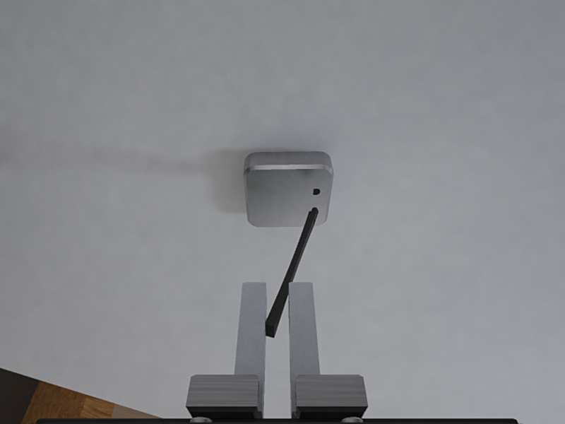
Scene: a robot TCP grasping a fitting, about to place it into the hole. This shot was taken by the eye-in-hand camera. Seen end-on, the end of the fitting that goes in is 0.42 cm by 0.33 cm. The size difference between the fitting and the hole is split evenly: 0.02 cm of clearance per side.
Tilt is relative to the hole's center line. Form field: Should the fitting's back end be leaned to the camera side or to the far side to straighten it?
The back end should be leaned 12° to the far side.

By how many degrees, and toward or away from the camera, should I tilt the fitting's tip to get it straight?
12 degrees, toward the camera.

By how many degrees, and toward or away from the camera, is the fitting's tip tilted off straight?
12 degrees, away from the camera.

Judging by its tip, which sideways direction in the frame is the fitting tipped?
Right

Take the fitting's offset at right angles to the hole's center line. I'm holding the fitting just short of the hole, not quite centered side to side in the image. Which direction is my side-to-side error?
Leftward.

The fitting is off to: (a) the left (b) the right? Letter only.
a

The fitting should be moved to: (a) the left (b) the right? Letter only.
b
